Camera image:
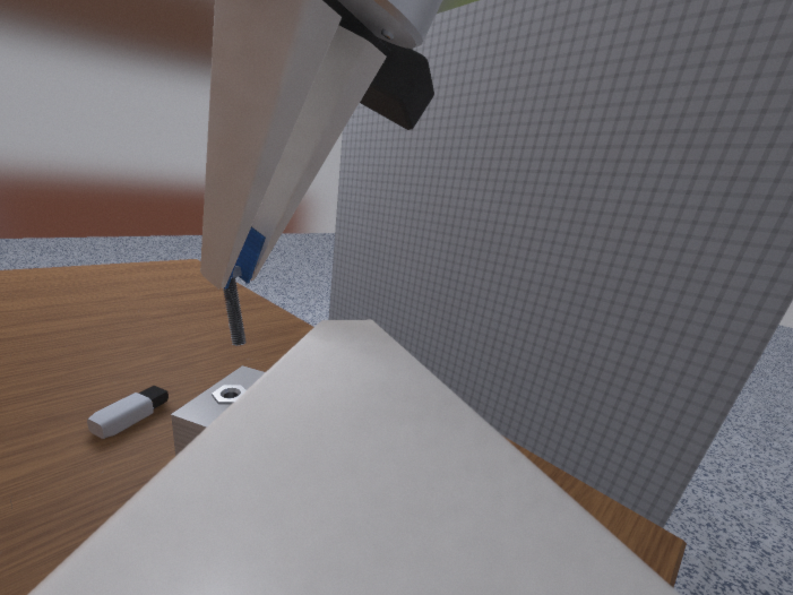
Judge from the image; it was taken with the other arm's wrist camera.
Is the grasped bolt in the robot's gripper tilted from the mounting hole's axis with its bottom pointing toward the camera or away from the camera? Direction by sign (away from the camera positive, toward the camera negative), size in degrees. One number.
-8

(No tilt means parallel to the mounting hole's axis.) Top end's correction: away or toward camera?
toward

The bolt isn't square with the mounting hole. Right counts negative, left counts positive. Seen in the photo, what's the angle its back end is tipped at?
7°

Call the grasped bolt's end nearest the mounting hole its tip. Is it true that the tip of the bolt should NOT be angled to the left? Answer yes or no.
no

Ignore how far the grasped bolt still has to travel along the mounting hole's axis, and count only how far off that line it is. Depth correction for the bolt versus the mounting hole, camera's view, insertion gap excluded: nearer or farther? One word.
farther
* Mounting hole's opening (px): [230, 392]
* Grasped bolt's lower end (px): [239, 343]
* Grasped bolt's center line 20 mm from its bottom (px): [233, 309]
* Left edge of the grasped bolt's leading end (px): [232, 344]
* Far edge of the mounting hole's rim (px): [230, 389]
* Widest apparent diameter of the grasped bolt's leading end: 14 px
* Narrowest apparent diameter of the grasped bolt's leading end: 4 px
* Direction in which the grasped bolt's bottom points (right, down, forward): [0.07, 0.96, 0.28]
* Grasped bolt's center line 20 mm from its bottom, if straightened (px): [238, 310]
